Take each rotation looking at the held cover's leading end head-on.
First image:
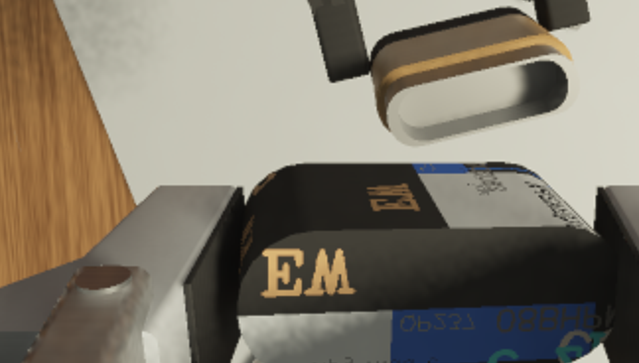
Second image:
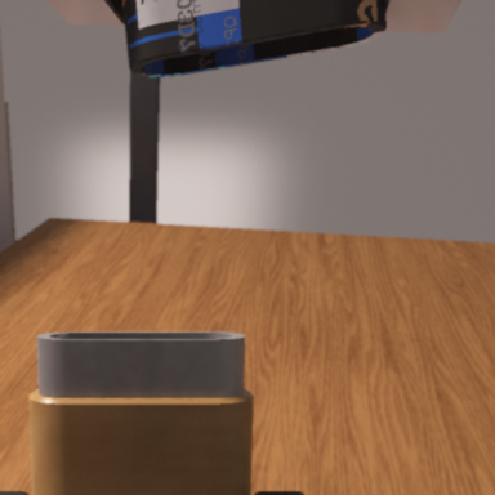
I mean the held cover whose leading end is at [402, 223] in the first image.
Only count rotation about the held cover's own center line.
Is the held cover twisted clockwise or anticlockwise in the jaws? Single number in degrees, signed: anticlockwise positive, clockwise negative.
3
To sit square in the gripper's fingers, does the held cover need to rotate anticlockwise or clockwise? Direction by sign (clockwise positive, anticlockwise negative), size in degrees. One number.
3
